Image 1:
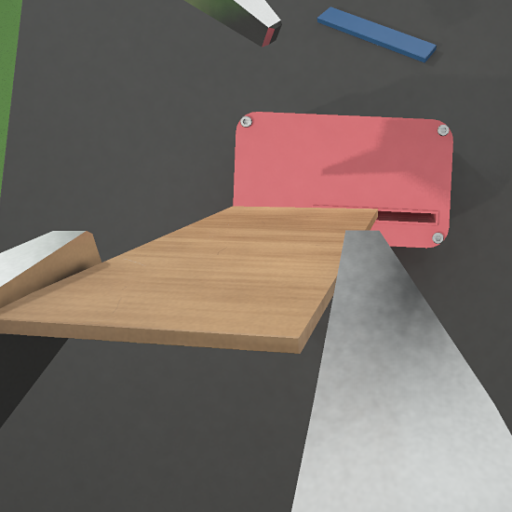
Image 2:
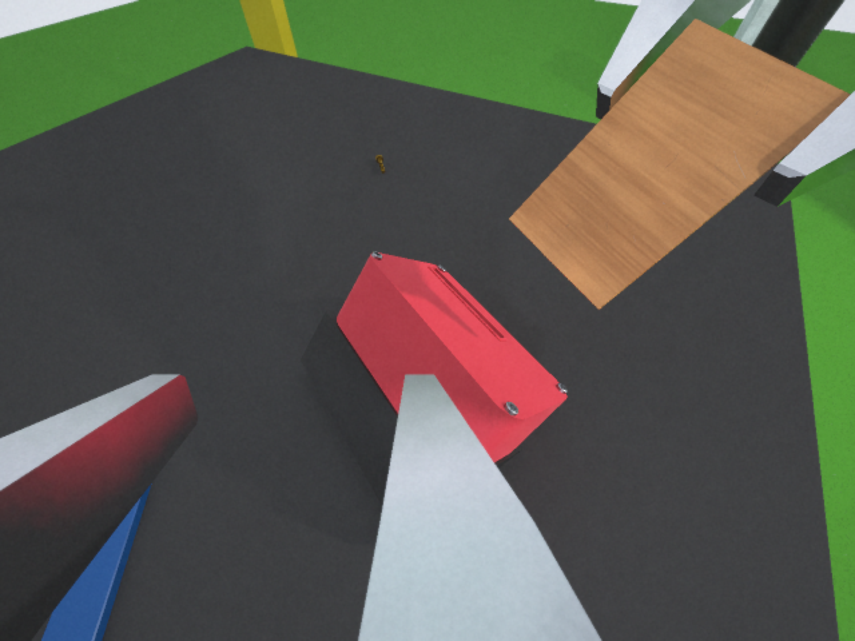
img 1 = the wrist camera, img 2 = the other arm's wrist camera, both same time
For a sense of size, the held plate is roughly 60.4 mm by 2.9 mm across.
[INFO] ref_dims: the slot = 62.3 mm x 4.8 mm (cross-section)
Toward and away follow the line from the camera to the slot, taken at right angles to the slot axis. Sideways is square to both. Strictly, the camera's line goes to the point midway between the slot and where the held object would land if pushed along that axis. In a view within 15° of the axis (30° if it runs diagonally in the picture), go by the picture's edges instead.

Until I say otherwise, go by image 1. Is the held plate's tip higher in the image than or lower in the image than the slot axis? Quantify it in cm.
Higher, 0.8 cm
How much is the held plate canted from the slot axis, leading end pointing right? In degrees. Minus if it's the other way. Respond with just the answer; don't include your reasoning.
7
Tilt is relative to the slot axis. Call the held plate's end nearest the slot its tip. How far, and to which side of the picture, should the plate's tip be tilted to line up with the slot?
7° to the left
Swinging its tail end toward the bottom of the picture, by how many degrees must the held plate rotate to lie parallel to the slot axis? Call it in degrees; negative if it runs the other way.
-5
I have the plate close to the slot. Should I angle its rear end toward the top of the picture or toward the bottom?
Top
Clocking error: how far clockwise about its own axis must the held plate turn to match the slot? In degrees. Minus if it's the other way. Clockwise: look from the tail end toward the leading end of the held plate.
3
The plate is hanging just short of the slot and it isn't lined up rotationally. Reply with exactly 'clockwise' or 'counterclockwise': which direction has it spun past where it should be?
counterclockwise
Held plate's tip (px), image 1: (303, 210)
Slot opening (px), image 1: (375, 215)
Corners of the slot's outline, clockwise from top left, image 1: (314, 207), (436, 213), (435, 223), (314, 217)
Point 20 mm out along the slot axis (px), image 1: (374, 221)
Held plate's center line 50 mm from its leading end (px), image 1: (250, 248)
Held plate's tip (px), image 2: (550, 261)
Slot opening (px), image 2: (465, 300)
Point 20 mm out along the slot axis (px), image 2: (486, 271)
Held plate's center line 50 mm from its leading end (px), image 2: (646, 171)
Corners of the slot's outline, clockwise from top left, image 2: (431, 267), (436, 268), (504, 337), (500, 337)
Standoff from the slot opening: 4.6 cm
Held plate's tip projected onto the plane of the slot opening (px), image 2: (492, 334)
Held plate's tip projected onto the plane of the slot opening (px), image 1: (320, 199)
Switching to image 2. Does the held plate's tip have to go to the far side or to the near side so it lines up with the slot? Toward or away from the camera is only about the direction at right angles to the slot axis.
Far side
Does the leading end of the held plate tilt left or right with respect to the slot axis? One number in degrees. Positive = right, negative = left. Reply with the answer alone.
-8
